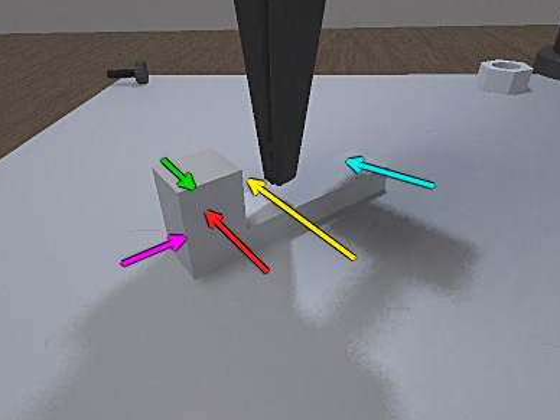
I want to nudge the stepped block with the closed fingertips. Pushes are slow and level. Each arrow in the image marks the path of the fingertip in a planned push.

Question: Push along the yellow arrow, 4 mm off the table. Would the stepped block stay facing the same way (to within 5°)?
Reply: No.

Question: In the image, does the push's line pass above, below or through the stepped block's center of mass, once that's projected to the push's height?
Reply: Above it

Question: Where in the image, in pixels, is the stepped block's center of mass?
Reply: (262, 202)

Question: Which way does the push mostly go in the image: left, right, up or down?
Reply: left
